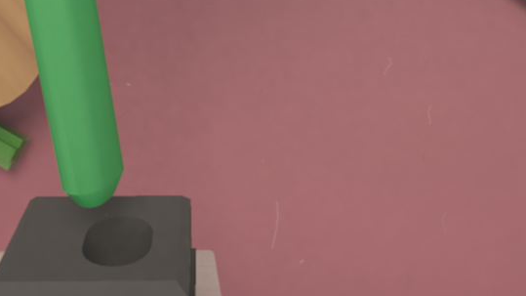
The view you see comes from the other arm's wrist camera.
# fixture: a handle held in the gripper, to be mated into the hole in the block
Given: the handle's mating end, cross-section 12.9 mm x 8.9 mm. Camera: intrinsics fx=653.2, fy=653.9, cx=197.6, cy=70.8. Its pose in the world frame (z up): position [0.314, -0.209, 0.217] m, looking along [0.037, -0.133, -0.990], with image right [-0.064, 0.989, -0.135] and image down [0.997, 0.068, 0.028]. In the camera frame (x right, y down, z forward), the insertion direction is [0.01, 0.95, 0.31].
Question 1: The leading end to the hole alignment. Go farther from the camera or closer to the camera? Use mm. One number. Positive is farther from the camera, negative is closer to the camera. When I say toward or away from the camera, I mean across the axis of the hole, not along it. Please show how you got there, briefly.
Leading end at [97, 196], hole at [118, 239]
Gap along the axis ≈ 10.3 mm
Pushed straight in, it lands at [100, 245]
Its miss has a component of 3.5 px closer to the camera
Scale that way ≈ 2.92 px/mm
Offset = 3.5 / 2.92 = 1.2 mm
Final answer: 1.2
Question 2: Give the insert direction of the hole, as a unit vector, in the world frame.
[0.96, 0.03, -0.29]
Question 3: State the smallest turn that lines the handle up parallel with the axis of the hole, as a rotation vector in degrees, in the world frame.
[-2, -1, -6]
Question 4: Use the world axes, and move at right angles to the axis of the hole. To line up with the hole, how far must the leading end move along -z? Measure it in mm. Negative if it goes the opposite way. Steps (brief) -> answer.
Move right ≈ 3.4 mm, along [-0.12, 0.95, -0.28]
Move farther from the camera ≈ 1.2 mm, along [-0.26, -0.31, -0.92]
z: 3.4 × -0.28 + 1.2 × -0.92 = -2.1 mm
Final answer: 2.1
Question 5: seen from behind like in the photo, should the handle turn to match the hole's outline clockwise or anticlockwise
anticlockwise
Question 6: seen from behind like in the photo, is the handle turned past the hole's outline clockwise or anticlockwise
clockwise
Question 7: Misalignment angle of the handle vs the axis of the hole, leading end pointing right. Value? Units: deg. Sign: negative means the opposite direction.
6
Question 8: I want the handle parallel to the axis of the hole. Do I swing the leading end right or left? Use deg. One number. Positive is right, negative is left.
-6
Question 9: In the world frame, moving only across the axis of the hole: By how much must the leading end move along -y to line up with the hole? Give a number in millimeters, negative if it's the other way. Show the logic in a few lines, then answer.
Move right ≈ 3.4 mm, along [-0.12, 0.95, -0.28]
Move farther from the camera ≈ 1.2 mm, along [-0.26, -0.31, -0.92]
y: 3.4 × 0.95 + 1.2 × -0.31 = 2.9 mm
Final answer: -2.9
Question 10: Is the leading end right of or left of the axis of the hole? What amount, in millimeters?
left, 3.4 mm
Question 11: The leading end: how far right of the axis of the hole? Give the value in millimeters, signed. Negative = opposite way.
-3.4
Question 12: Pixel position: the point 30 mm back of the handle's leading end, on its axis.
[68, 40]
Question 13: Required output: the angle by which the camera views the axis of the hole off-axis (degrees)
58 degrees
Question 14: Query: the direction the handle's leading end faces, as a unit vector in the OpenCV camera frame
[0.11, 0.94, 0.32]
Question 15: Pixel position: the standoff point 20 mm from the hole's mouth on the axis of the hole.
[112, 144]
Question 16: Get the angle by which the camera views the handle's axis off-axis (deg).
62 degrees
